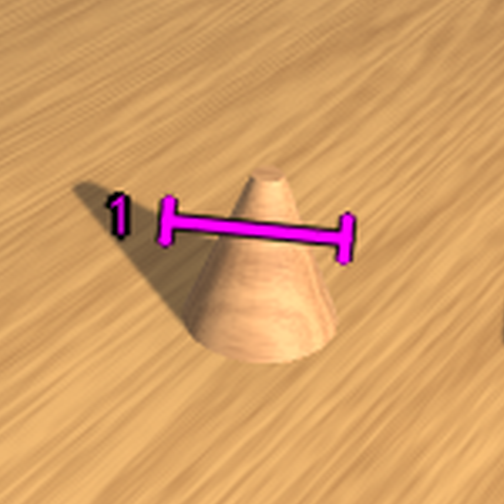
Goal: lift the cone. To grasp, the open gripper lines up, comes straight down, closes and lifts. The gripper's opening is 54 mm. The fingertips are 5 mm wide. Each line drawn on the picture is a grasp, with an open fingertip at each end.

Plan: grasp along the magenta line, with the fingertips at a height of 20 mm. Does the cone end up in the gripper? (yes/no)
no
